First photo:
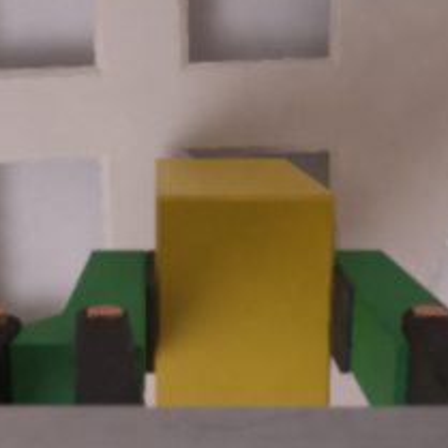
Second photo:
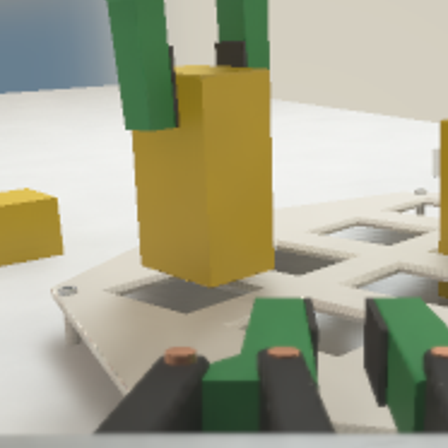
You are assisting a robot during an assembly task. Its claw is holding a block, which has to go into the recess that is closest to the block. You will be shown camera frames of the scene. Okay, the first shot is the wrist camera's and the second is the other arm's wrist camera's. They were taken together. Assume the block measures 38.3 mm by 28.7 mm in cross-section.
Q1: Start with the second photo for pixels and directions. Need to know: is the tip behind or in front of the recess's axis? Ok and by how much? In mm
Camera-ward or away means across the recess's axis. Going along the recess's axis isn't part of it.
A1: 6 mm behind

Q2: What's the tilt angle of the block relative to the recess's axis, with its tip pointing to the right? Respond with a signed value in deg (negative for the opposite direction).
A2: -1

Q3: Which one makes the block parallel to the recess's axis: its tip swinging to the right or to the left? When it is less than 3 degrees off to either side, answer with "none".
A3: none

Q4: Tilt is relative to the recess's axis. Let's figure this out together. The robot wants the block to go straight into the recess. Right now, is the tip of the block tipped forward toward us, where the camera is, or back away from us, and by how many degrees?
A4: Back away from us, 2 degrees.

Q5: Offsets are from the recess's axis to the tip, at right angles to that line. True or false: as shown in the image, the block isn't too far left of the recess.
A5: True

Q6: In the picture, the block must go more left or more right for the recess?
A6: More left

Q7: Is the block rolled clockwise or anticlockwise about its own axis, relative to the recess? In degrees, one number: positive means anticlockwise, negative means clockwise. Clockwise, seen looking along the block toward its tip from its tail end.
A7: -2
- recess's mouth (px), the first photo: (262, 243)
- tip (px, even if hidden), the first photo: (218, 242)
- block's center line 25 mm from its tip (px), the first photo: (226, 263)
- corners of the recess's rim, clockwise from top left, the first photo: (191, 157), (331, 152), (331, 326), (196, 331)
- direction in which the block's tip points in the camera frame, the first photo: [0.00, -0.17, 0.98]
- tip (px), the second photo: (206, 268)
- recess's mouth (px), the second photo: (182, 289)
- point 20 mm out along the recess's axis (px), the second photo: (177, 232)
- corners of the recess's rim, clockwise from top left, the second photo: (109, 289), (178, 269), (257, 288), (186, 311)
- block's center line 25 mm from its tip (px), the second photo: (203, 198)
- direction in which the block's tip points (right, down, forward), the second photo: [0.02, 0.95, 0.32]
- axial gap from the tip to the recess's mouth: 5 mm
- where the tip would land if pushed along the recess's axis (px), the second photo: (207, 282)
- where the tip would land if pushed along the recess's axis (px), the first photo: (217, 238)

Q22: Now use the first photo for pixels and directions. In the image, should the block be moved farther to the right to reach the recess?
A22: Yes

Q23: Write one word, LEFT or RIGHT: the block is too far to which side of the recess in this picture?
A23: LEFT

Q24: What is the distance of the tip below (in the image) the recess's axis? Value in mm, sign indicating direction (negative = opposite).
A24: -1
